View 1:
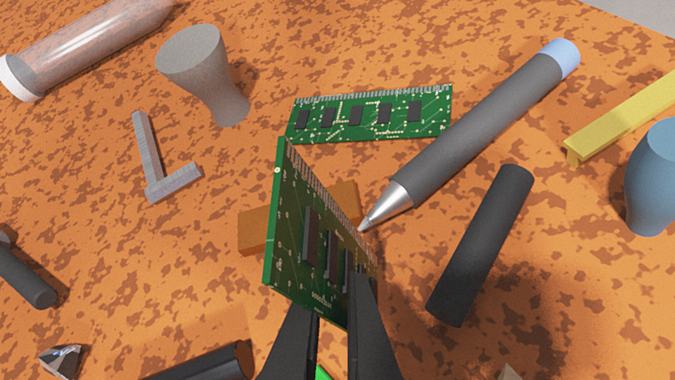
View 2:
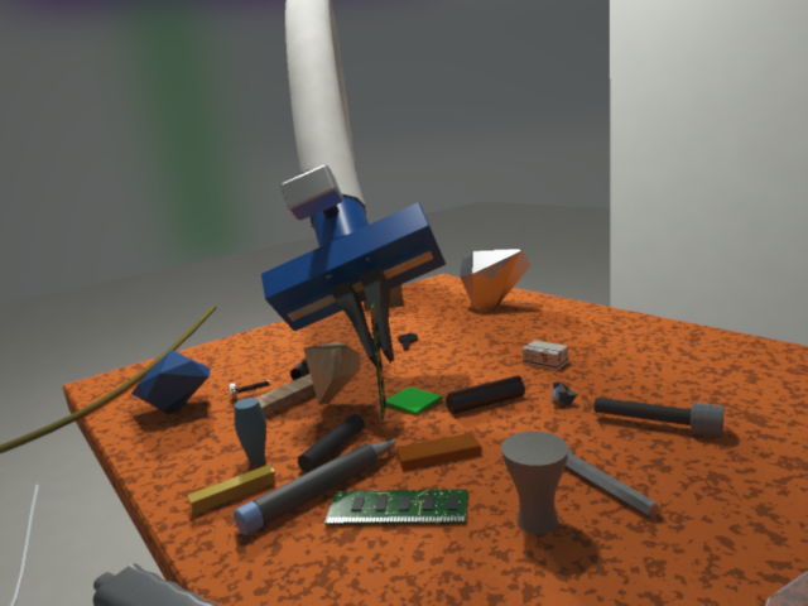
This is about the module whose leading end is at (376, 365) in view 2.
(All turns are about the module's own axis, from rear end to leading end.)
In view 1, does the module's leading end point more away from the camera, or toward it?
away

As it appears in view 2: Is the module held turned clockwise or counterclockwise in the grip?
clockwise

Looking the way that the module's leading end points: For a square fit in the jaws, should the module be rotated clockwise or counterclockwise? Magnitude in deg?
clockwise, 19°
